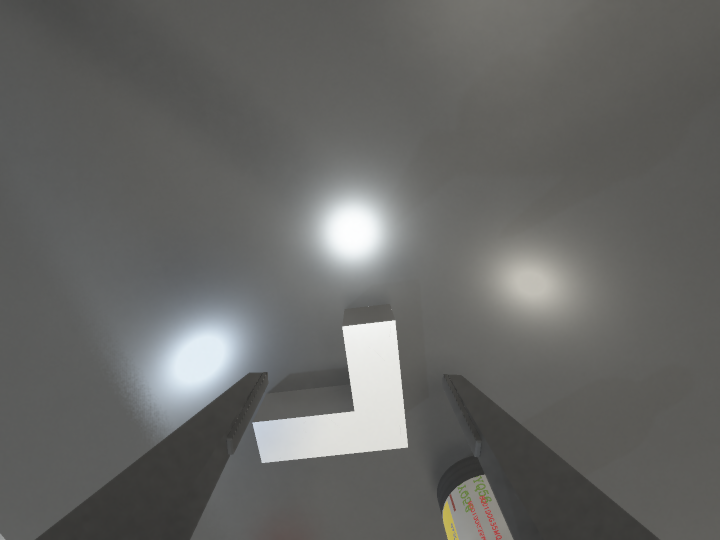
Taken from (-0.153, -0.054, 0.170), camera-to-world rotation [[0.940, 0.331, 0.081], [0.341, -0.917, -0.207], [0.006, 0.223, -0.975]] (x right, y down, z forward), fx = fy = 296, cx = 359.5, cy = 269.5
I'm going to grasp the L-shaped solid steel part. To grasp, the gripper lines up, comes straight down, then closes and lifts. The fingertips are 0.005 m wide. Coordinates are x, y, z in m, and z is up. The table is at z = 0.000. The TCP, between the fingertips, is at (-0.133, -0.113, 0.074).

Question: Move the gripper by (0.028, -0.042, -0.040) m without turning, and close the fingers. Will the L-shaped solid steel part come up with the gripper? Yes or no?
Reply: No
